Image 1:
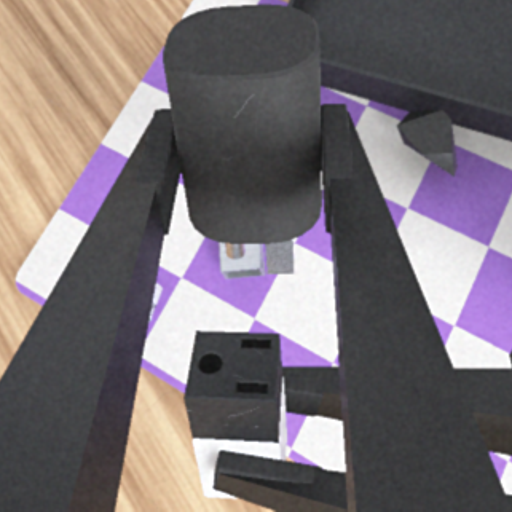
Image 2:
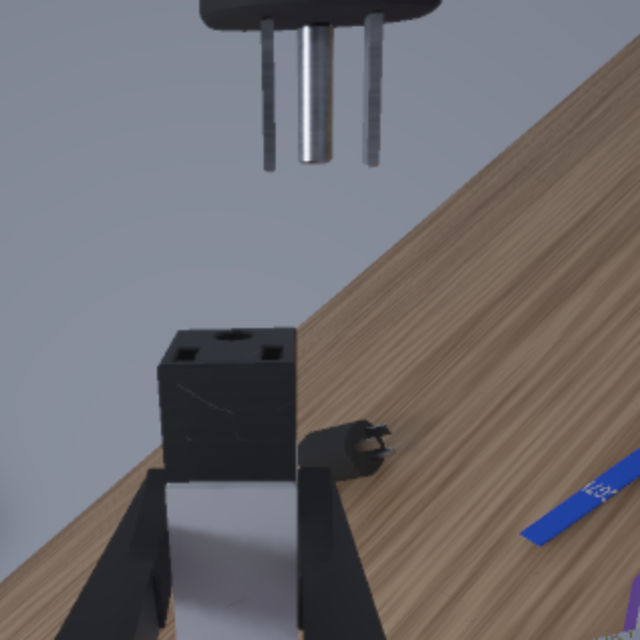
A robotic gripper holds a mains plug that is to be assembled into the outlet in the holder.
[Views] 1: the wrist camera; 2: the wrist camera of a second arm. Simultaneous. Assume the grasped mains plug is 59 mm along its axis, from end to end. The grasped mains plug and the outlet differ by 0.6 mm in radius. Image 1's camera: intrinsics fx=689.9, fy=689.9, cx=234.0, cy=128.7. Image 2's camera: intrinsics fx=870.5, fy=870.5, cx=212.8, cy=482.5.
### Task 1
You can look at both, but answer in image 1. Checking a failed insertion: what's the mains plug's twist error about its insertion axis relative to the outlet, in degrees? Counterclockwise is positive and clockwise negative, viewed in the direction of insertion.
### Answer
2.2°
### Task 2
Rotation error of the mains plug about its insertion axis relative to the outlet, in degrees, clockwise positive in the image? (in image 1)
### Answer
-2.2
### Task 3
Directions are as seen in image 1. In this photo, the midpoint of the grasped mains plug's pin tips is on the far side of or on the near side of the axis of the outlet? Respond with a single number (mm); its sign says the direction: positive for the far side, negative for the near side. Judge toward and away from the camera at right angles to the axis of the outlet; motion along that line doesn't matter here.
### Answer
12
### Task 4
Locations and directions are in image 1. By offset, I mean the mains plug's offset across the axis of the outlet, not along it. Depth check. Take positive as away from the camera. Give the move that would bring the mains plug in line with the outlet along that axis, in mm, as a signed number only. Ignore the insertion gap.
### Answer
-12
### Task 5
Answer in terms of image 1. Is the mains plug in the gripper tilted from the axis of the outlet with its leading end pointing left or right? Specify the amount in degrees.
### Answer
0.0°
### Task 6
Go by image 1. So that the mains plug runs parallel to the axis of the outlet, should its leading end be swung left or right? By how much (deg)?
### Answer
0.0°
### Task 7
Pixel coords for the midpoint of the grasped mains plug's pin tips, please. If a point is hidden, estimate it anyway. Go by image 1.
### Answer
[260, 253]
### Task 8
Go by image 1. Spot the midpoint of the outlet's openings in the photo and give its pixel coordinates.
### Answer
[233, 363]
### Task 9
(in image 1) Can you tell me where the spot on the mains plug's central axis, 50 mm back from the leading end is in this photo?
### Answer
[244, 76]
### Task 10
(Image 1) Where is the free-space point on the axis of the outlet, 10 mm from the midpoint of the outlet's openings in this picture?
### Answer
[229, 338]
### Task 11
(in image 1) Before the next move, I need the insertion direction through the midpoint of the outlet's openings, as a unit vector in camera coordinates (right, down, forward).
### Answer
[0.08, 0.81, 0.58]
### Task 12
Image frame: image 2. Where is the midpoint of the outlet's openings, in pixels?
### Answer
[231, 344]
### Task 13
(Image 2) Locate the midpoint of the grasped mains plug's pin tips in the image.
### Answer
[317, 165]
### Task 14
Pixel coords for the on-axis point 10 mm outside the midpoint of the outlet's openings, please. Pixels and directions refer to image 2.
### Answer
[228, 278]
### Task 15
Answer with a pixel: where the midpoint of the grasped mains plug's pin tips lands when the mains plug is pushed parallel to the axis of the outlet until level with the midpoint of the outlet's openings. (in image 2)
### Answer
[317, 355]
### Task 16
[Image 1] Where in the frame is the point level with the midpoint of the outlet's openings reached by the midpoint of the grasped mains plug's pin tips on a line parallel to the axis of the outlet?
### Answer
[266, 321]
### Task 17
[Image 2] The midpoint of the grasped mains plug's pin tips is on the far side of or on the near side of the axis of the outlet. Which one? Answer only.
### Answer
near side
